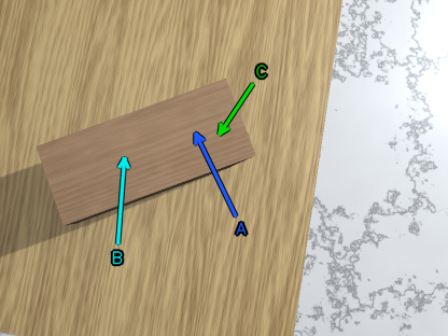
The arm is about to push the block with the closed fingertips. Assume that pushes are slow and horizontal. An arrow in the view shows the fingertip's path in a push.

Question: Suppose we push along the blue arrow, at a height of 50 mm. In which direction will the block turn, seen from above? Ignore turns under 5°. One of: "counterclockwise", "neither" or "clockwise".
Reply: counterclockwise
